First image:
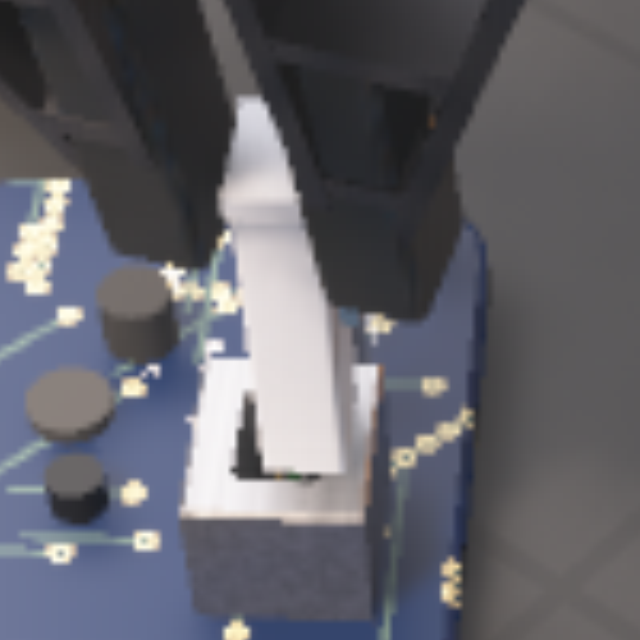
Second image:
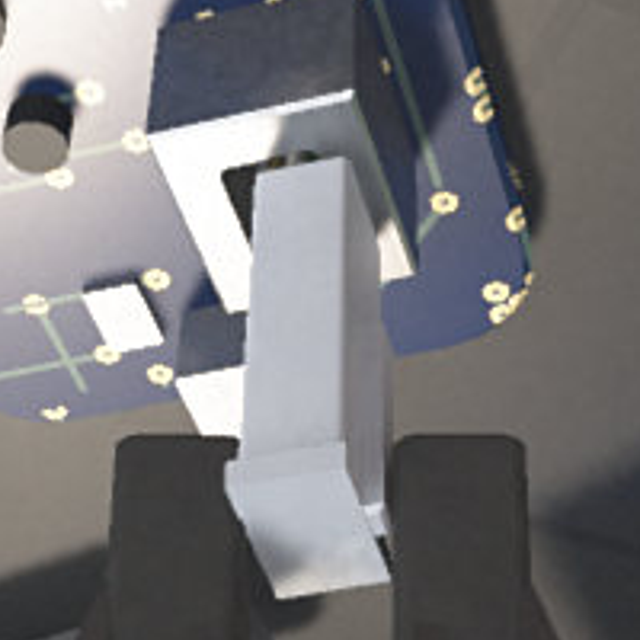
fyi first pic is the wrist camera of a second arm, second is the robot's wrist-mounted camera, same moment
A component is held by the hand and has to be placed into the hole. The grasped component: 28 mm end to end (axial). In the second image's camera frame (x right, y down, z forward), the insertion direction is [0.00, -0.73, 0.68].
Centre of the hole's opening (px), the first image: (282, 435)
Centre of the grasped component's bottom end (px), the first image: (311, 432)
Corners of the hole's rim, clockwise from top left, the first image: (244, 389), (333, 392), (321, 482), (230, 479)
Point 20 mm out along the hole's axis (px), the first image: (259, 242)
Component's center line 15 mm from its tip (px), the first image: (295, 289)
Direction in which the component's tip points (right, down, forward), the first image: [0.00, 0.58, 0.82]
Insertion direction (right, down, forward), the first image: [0.00, 0.58, 0.82]
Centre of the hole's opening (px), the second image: (286, 211)
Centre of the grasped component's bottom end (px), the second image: (319, 212)
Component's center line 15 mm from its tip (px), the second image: (314, 372)
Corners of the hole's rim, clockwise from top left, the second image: (214, 169), (315, 147), (355, 250), (258, 270)
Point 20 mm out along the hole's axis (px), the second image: (276, 428)
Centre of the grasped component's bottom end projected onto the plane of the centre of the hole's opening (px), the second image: (319, 205)
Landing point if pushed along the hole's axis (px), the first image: (311, 437)

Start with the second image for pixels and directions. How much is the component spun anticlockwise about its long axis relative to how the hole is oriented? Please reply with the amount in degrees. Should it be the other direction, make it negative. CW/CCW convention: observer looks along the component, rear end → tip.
-1.0

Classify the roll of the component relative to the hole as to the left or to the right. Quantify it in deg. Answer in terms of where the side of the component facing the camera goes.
Right, 1.0 degrees

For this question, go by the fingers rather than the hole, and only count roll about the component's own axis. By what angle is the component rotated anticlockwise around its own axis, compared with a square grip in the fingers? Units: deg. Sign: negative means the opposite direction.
14.6
